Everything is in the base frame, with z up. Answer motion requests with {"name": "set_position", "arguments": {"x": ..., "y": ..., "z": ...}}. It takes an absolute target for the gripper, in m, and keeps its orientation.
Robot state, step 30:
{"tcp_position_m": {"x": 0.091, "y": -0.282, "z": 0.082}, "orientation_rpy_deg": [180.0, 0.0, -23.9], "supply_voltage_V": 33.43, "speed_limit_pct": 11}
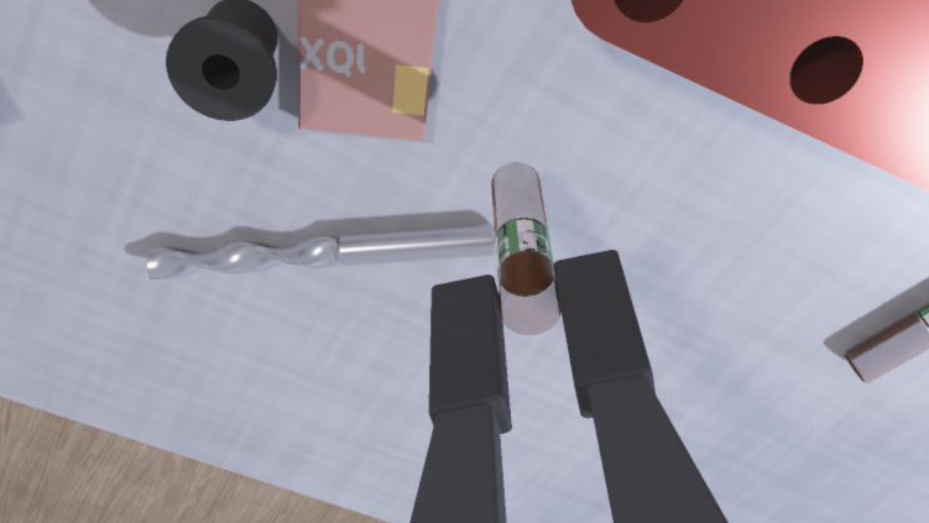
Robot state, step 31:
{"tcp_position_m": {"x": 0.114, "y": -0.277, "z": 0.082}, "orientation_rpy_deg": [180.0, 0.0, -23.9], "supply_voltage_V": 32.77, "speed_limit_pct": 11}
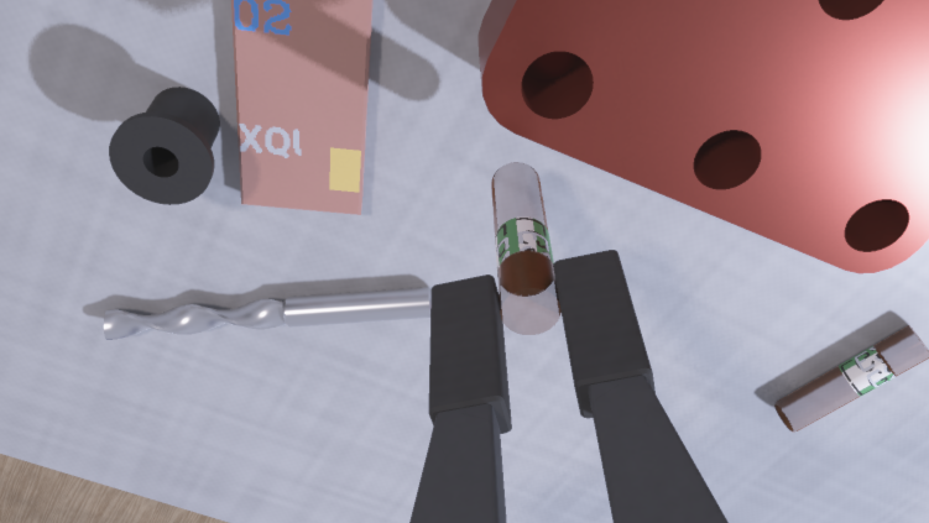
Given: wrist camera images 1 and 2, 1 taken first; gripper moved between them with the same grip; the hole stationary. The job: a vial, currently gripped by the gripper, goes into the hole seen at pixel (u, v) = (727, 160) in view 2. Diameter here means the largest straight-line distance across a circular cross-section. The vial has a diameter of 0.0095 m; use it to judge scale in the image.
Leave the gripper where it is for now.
{"name": "set_position", "arguments": {"x": 0.114, "y": -0.277, "z": 0.082}}
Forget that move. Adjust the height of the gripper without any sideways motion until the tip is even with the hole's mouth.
{"name": "set_position", "arguments": {"x": 0.114, "y": -0.277, "z": 0.082}}
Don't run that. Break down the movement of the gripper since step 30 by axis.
{"x": 0.023, "y": 0.005, "z": 0.000}
